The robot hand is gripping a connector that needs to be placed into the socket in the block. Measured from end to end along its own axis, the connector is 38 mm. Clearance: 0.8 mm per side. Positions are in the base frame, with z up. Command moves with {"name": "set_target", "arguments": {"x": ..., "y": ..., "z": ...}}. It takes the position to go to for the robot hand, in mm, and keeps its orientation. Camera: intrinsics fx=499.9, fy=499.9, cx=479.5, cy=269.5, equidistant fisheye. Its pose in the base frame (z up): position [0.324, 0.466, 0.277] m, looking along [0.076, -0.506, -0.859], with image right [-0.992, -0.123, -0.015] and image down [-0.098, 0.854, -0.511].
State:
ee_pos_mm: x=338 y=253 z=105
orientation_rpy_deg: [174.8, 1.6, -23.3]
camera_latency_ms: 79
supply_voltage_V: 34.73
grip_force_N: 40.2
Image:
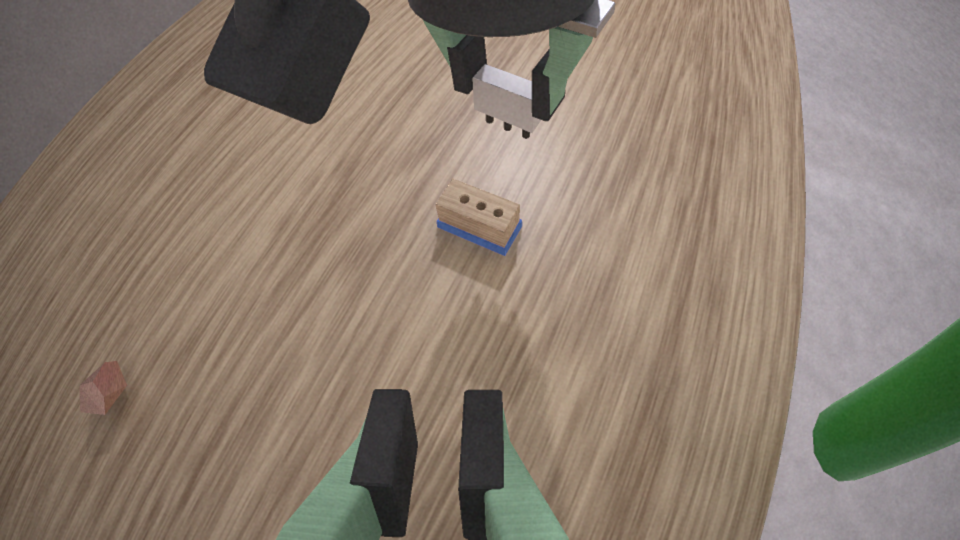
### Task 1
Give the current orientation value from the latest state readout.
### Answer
[174.8, 1.6, -23.3]
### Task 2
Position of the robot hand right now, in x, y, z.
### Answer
x=338 y=253 z=105
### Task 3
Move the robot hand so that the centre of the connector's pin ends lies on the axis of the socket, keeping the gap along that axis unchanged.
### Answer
{"name": "set_target", "arguments": {"x": 353, "y": 279, "z": 102}}
